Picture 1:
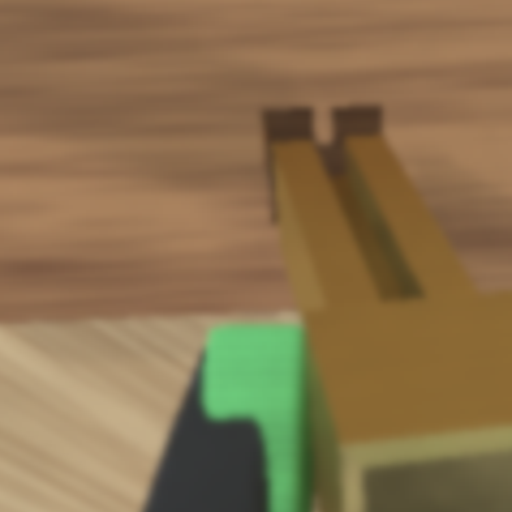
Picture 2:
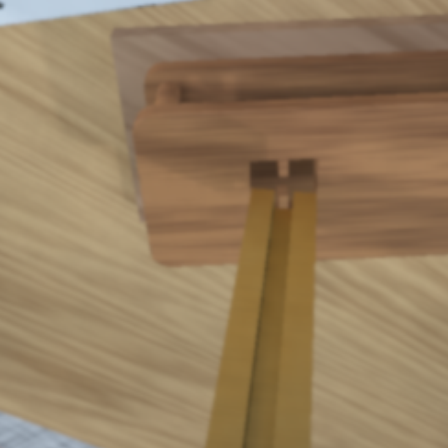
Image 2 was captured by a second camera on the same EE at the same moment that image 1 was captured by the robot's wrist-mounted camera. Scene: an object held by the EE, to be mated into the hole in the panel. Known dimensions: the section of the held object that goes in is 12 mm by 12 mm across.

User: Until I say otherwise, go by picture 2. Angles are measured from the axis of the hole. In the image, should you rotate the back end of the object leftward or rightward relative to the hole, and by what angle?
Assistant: Rightward, 9°
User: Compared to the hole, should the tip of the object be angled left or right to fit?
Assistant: Left.
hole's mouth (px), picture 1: (325, 165)
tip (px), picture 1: (330, 191)
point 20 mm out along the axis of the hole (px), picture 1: (318, 225)
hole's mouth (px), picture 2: (283, 186)
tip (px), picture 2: (283, 214)
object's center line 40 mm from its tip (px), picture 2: (261, 436)
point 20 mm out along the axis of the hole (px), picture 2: (295, 264)
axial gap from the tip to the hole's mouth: 8 mm
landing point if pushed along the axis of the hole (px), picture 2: (279, 185)
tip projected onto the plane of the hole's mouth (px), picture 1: (333, 168)
